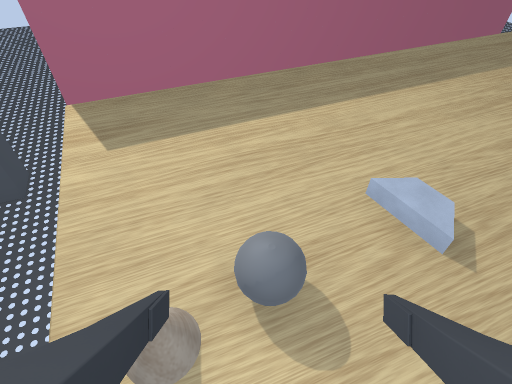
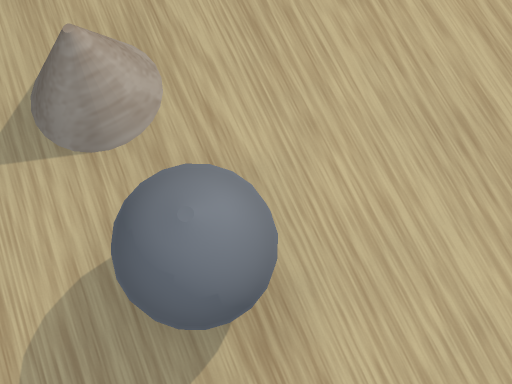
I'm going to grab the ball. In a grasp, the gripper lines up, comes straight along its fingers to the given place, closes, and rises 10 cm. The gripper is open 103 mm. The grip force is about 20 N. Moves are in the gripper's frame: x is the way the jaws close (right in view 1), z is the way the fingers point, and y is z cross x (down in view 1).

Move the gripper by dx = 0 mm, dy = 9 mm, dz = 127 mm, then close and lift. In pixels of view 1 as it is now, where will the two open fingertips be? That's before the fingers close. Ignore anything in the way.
(210, 262) and (325, 264)

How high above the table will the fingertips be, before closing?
37 mm

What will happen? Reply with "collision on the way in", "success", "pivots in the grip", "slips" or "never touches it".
success
